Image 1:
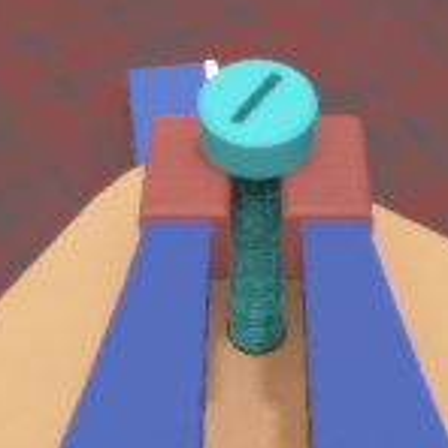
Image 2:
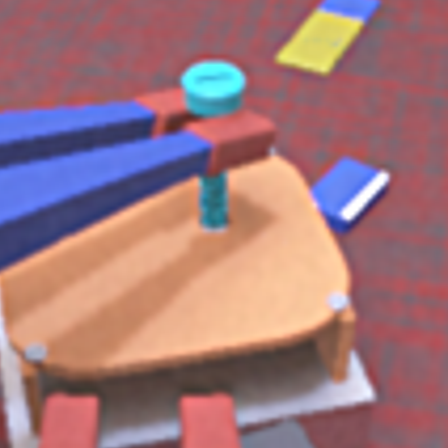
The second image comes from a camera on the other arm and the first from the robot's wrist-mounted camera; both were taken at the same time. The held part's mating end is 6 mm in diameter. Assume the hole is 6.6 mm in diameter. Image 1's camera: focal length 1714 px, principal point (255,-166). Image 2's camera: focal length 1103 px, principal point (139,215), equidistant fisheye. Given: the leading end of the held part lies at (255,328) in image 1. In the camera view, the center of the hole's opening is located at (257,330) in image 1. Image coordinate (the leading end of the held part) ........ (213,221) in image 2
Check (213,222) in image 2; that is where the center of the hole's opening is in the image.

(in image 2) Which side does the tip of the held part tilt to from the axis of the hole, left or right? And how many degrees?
0.0°
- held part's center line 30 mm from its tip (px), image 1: (256,137)
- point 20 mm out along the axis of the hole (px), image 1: (257,207)
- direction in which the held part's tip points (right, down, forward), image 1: [0.00, 0.80, 0.60]
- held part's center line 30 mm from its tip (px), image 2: (213,101)
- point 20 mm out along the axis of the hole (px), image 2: (214,144)
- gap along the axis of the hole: 0.000 m
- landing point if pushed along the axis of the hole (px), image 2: (213,221)
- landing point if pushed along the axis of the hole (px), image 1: (255,329)
